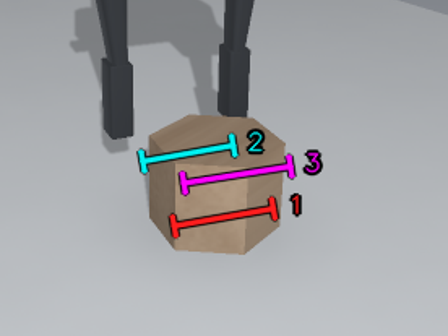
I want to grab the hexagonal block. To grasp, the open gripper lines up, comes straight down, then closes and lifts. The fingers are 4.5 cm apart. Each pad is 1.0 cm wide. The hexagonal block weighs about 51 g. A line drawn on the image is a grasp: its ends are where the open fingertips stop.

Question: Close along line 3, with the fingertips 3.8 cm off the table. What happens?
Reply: It slips out as the fingers close.
